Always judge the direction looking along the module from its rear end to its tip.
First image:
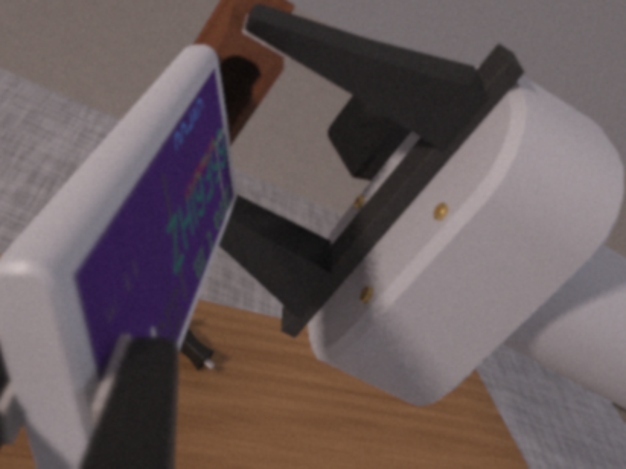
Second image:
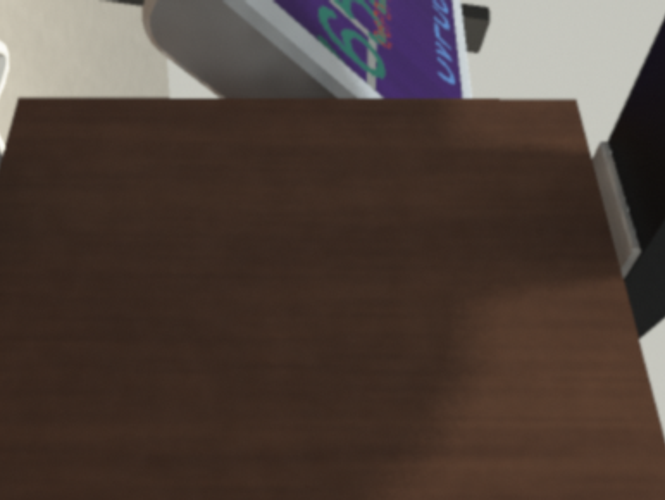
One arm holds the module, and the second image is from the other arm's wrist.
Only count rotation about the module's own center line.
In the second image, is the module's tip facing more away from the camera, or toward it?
Toward

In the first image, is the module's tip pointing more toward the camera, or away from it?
Away

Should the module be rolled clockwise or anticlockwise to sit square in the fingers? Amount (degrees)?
Clockwise, 6 deg
